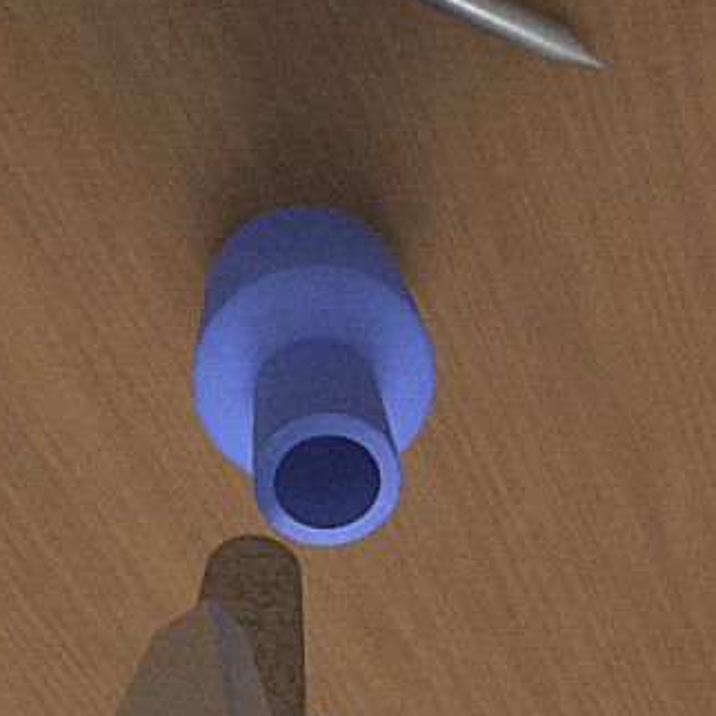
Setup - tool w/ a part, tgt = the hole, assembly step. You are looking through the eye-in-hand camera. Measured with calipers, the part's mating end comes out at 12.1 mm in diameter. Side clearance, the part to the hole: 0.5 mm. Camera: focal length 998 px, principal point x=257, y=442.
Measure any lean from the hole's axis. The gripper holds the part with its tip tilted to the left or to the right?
The tip is tilted to the right.
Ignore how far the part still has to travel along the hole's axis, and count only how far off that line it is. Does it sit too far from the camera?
Yes.
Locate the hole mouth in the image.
x=327, y=483
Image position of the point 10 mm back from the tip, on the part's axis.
x=247, y=631
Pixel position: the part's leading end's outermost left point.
x=205, y=575
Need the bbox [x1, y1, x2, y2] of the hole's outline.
[273, 434, 381, 529]
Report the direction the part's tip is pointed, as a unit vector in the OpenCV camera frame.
[0.06, -0.49, 0.87]
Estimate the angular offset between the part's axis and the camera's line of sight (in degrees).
37°
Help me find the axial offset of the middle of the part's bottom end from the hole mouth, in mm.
11.4 mm
